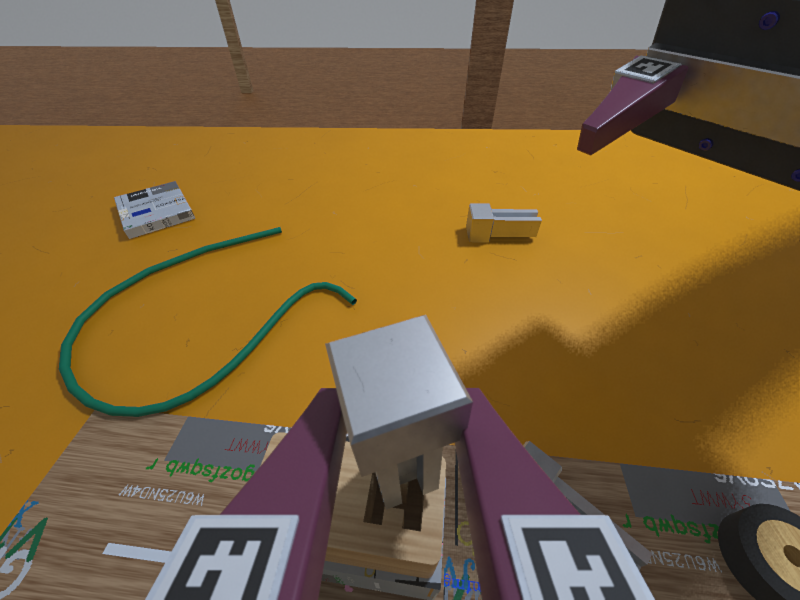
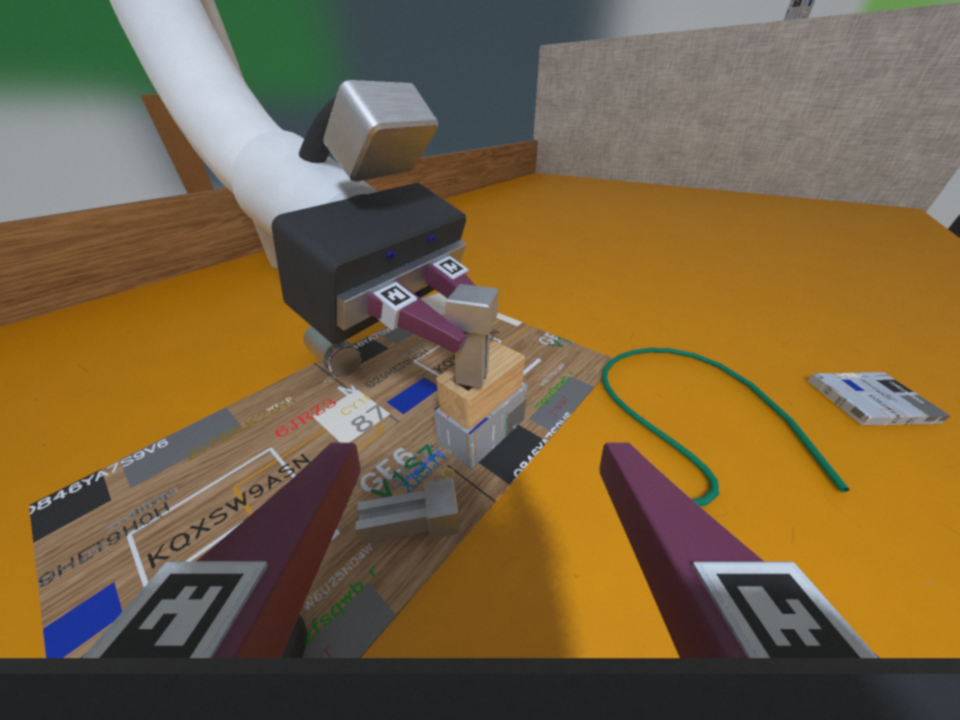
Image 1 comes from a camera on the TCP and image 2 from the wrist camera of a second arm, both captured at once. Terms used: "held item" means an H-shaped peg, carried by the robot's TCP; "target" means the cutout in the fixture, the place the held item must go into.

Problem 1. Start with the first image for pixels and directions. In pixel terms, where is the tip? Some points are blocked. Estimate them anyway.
(403, 471)
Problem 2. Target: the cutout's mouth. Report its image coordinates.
(396, 495)
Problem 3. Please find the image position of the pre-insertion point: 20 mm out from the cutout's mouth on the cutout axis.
(395, 473)
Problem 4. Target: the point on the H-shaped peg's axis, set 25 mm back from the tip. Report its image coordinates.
(400, 438)
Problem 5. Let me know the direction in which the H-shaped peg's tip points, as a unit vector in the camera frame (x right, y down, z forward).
[0.04, 0.70, 0.72]
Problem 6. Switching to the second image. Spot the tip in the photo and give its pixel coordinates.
(472, 377)
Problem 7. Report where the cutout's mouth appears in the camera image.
(467, 378)
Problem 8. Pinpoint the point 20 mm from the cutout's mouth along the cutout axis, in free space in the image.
(466, 354)
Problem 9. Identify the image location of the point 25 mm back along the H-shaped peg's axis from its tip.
(472, 345)
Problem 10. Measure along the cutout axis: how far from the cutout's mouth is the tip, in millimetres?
5 mm
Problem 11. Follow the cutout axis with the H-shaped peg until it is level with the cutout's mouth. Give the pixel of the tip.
(472, 383)
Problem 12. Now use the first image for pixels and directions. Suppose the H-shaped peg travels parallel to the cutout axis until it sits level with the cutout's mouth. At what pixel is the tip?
(403, 476)
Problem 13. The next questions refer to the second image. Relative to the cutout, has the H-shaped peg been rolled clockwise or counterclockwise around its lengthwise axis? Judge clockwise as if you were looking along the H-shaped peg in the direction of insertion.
counterclockwise
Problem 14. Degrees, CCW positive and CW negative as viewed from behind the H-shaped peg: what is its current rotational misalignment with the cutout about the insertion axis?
27°
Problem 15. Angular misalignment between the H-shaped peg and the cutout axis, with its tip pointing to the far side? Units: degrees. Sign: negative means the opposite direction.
-2
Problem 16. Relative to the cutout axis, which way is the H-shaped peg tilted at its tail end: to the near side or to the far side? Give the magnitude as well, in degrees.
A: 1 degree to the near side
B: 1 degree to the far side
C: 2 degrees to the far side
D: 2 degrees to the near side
C
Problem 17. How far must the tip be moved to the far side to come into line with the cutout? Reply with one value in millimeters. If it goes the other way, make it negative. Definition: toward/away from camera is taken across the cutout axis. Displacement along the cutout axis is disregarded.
5
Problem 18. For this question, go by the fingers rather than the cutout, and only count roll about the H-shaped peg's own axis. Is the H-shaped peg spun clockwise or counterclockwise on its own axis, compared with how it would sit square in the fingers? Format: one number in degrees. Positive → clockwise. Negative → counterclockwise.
-19
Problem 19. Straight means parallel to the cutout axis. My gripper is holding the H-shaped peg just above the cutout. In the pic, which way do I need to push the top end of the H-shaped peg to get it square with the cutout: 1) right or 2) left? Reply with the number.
2
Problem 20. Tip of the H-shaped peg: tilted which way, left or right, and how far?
2° to the left
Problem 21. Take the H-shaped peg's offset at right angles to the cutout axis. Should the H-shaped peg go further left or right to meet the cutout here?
left
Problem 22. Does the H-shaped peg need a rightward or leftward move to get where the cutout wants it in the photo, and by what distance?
Leftward, 3 mm
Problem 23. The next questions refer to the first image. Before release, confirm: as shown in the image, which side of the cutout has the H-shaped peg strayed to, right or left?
Right
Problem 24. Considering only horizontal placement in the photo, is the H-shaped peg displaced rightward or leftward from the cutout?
It's displaced rightward.
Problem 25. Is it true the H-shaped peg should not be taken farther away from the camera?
Yes
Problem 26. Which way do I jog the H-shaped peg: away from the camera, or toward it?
toward
